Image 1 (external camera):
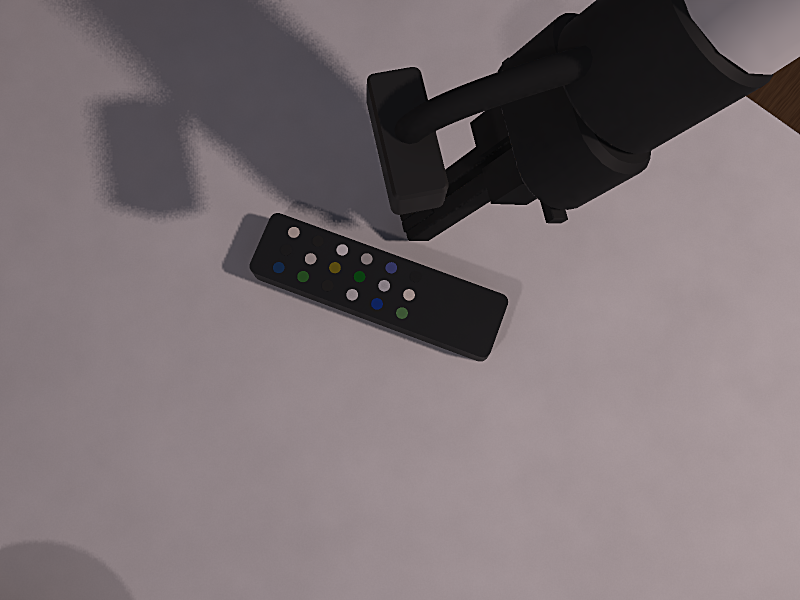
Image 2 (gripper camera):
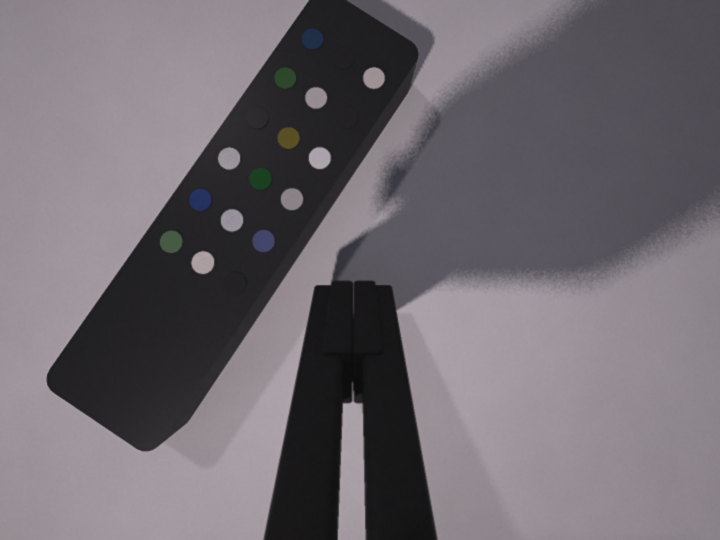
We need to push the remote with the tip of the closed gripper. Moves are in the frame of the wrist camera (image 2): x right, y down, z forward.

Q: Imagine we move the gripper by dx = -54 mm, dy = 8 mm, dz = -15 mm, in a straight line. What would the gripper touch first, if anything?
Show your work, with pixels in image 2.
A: Path of the gripper's tip: [353, 304] to [167, 337]
Height above the table: 8 mm to 22 mm
After 19 mm, a finger hits the remote at [255, 300].
Answer: The remote
